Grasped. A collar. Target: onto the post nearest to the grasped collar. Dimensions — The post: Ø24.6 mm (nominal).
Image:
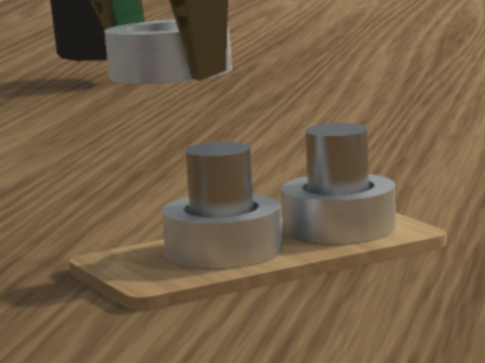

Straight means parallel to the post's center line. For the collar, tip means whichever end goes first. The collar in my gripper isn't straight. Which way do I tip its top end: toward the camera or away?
Toward the camera.
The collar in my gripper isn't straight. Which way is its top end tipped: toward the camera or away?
Away from the camera.
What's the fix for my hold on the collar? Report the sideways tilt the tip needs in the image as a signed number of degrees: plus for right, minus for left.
-2°
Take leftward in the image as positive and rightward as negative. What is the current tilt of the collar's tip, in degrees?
-2°
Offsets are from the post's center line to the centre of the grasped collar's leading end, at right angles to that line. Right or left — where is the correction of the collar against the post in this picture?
Right
